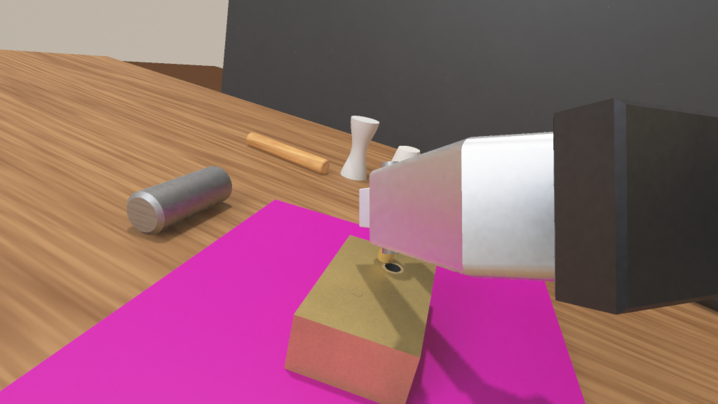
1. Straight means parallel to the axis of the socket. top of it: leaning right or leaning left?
left

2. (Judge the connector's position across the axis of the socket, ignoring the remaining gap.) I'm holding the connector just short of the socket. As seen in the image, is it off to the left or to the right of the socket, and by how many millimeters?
To the left, 3.4 mm

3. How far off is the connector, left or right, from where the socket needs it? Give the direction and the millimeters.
3.4 mm left

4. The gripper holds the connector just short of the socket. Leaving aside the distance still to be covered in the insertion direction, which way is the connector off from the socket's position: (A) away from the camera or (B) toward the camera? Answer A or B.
A

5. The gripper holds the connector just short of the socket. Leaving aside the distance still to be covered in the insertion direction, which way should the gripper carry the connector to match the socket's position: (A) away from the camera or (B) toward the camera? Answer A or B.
B

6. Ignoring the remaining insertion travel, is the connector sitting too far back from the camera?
Yes.
